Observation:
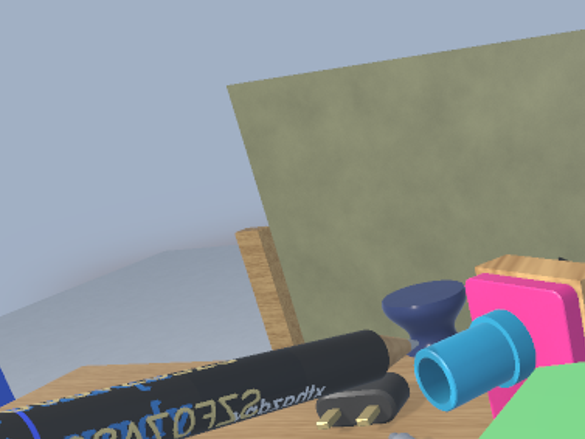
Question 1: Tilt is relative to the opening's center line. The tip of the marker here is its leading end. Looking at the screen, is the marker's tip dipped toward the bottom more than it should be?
Yes

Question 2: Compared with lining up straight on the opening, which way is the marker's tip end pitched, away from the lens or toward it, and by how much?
Away from the lens, 16.7°

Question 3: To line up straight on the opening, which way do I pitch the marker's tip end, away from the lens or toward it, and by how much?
Toward the lens, 16.7°

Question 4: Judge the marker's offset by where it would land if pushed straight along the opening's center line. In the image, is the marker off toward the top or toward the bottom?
Top

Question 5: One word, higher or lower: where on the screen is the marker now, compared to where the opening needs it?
higher

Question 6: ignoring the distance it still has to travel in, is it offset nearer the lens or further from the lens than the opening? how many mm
nearer the lens, 5 mm

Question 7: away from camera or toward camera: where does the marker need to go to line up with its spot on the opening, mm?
away from camera, 5 mm

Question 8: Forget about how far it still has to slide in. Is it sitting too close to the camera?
Yes
